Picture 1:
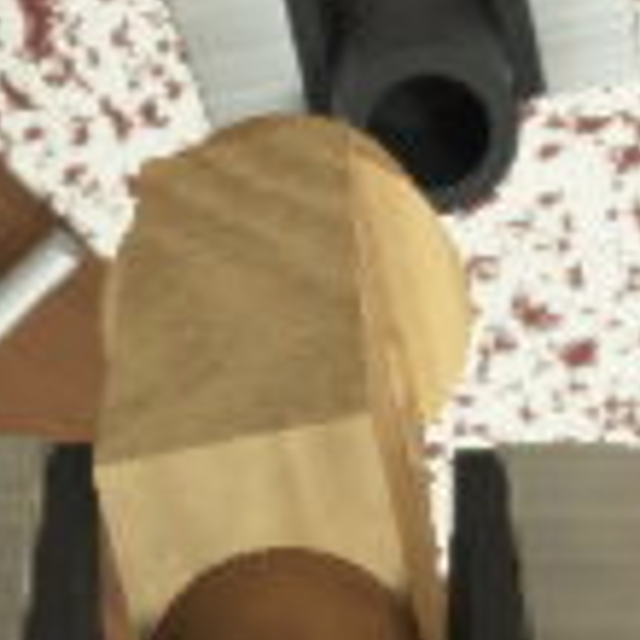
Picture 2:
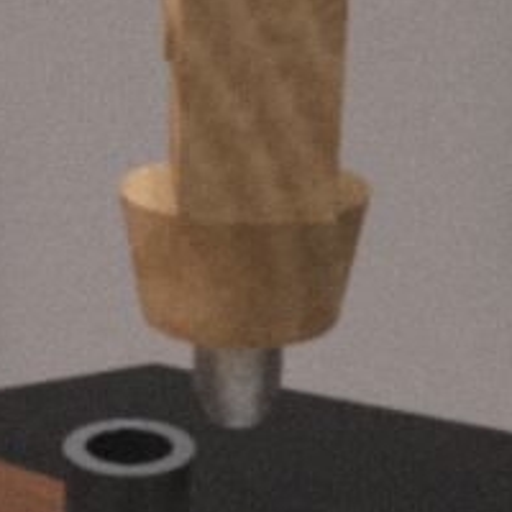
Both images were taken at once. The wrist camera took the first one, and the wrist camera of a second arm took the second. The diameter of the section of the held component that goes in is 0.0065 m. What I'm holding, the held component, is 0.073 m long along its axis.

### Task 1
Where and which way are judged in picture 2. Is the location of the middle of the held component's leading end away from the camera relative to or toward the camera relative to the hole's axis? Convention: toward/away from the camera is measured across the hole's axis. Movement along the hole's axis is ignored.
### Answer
Away

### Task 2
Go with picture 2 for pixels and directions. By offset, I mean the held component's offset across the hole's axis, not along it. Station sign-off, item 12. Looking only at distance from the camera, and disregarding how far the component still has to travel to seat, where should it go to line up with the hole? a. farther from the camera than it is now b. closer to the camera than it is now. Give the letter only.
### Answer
b

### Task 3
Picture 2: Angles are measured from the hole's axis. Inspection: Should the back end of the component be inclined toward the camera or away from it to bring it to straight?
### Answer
The back end should be inclined 4° away from the camera.

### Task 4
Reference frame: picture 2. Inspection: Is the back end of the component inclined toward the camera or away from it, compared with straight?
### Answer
The back end is inclined 4° toward the camera.

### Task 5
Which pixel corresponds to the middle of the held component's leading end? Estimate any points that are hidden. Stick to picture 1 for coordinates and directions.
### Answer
(286, 188)

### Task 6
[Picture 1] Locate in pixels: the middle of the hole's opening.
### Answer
(429, 132)

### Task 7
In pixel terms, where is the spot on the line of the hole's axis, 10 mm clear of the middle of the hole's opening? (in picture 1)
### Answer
(440, 208)

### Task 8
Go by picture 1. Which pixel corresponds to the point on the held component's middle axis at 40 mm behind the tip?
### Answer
(287, 546)

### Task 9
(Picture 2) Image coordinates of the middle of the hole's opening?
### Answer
(129, 445)

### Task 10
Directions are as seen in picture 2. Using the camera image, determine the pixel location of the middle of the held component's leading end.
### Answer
(236, 416)

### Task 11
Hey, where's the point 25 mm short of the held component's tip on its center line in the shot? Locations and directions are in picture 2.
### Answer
(246, 78)

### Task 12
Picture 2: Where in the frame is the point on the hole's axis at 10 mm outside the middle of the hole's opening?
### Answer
(129, 319)

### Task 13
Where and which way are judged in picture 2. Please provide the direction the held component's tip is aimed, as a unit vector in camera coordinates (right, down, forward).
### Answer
[0.02, 0.93, 0.36]

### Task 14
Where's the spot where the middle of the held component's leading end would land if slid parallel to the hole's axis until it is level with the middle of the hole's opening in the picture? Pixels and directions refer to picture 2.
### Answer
(235, 443)

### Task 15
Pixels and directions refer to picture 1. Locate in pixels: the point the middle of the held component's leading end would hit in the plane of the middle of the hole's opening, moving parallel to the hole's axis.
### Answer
(286, 171)
